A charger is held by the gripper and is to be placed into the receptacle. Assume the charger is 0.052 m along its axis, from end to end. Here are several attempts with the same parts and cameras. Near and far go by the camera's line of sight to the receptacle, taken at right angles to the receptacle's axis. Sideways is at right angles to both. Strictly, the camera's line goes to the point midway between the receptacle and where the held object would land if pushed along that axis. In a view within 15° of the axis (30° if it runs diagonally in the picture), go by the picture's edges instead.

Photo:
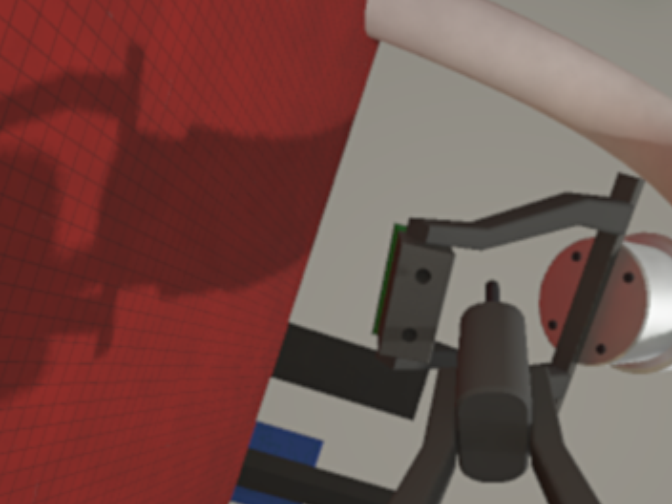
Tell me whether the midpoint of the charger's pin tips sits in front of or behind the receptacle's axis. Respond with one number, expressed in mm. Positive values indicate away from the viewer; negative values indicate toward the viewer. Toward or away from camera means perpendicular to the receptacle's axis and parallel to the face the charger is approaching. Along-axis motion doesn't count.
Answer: +9.7
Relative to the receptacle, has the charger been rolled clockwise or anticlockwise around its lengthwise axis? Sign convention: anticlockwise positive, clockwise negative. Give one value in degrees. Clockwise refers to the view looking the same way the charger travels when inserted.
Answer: +18
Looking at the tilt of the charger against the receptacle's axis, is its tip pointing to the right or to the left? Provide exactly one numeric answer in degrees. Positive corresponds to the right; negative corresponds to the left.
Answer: +16

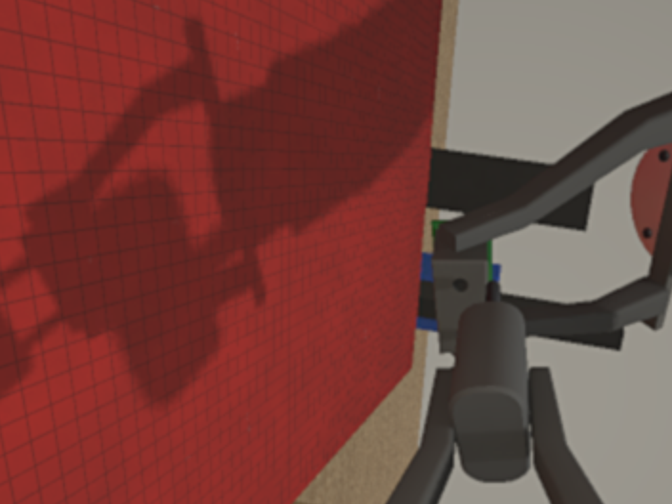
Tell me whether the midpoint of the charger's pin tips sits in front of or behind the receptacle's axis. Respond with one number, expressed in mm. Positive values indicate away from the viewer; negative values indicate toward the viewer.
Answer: -2.4
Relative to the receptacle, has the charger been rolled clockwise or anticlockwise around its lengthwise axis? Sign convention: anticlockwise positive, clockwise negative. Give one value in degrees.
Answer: +5
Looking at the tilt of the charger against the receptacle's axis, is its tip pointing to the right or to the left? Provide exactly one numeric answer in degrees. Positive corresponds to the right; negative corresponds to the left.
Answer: +2

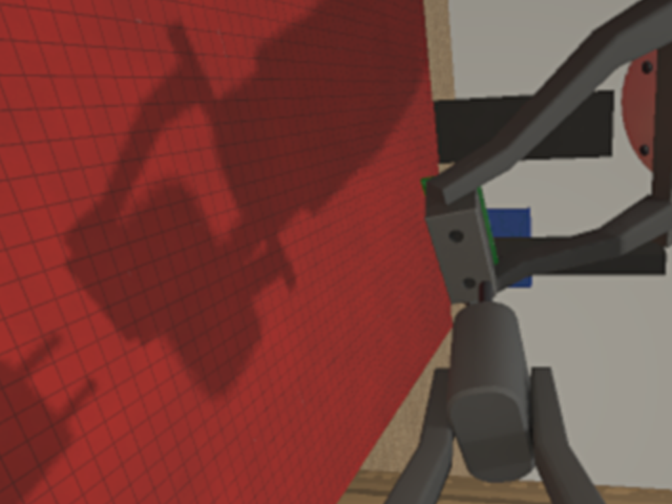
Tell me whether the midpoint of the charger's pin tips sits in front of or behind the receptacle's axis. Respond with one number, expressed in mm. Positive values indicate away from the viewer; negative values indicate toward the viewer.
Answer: +3.1
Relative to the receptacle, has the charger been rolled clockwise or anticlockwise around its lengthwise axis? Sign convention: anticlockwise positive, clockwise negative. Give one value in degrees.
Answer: 0
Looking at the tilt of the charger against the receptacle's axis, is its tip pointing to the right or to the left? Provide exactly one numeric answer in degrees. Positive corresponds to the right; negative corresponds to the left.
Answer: +3
